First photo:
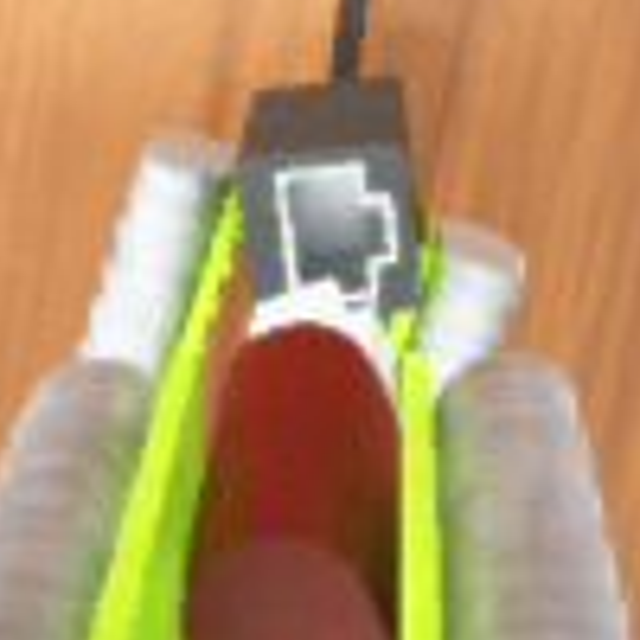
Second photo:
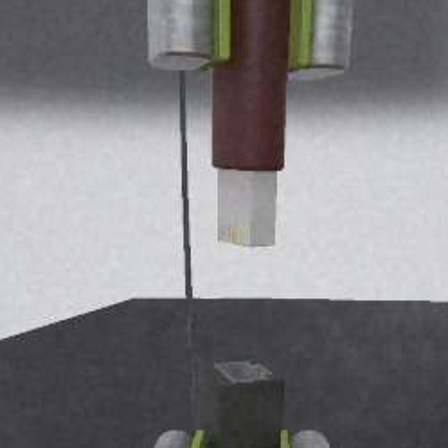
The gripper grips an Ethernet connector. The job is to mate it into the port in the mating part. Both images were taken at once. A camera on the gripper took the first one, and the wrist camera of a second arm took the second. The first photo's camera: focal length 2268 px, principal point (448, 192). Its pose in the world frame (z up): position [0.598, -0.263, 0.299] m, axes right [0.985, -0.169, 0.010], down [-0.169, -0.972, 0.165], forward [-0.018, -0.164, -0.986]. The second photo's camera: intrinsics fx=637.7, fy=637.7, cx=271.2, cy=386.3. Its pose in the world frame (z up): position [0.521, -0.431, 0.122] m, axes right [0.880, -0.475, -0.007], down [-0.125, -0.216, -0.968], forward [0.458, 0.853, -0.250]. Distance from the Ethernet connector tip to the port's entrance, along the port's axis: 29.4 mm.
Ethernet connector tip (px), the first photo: (321, 354)
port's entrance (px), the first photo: (327, 235)
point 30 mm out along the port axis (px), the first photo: (316, 338)
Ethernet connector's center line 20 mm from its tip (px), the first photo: (312, 444)
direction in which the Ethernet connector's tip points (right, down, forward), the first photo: [-0.02, -0.26, 0.97]
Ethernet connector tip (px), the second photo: (245, 243)
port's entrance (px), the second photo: (239, 371)
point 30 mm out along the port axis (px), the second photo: (242, 239)
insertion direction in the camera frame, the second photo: [-0.03, 0.94, 0.33]
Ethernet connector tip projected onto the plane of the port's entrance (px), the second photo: (243, 373)
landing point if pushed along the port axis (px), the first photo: (331, 251)
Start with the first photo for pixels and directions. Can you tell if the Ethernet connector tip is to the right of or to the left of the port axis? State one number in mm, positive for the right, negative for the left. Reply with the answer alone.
1
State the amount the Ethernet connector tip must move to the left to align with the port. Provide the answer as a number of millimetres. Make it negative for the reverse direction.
1
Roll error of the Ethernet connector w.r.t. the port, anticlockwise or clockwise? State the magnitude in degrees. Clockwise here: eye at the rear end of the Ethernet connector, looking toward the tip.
14 deg anticlockwise
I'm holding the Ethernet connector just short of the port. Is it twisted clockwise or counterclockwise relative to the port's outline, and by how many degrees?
Counterclockwise, 14 degrees.
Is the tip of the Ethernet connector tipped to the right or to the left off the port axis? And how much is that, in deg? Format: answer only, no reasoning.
0 deg
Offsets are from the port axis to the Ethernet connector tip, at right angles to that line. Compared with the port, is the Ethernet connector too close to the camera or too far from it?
Too far
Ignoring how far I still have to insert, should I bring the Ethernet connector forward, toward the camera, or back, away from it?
I should bring it forward.
